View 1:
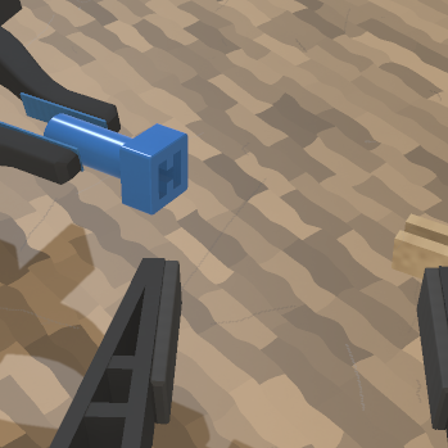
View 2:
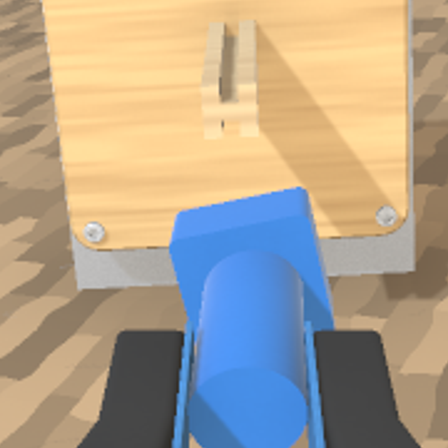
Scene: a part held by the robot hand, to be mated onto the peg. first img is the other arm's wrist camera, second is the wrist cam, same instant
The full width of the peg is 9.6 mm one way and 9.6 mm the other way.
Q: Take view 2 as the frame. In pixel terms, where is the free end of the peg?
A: x=229, y=111
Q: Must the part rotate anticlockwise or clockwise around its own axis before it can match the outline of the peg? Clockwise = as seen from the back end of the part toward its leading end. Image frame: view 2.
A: clockwise
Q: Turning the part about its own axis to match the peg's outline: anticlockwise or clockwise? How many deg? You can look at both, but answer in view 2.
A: clockwise, 10 degrees
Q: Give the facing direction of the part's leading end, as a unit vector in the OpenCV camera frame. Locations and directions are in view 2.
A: [0.03, -0.37, 0.93]
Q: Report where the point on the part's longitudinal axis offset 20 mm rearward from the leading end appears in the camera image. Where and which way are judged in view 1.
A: x=107, y=151
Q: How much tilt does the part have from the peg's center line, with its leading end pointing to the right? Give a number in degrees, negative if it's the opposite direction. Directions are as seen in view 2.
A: +1
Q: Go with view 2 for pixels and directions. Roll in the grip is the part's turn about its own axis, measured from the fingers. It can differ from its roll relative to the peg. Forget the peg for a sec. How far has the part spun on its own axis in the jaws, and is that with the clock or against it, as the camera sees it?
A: 13 degrees against the clock
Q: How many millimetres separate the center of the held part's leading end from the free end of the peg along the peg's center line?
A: 62.4 mm
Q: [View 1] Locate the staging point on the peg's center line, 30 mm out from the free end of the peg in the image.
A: x=289, y=203
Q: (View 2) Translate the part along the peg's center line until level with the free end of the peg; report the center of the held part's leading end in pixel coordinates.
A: x=253, y=111
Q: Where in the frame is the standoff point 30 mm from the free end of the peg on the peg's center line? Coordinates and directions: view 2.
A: x=226, y=170
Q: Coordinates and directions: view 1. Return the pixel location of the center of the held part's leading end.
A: x=170, y=174
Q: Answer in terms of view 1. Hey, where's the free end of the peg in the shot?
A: x=401, y=241
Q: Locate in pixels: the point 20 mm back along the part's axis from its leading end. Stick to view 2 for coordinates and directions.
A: x=251, y=334
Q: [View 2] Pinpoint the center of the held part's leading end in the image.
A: x=254, y=258
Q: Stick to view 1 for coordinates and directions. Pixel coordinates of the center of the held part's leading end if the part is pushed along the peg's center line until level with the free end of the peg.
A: x=394, y=252
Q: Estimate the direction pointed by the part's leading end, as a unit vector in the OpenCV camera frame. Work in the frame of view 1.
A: [0.87, 0.37, -0.32]
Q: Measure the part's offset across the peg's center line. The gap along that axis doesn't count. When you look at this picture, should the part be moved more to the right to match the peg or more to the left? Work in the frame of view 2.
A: left
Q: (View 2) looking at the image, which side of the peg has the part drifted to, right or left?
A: right
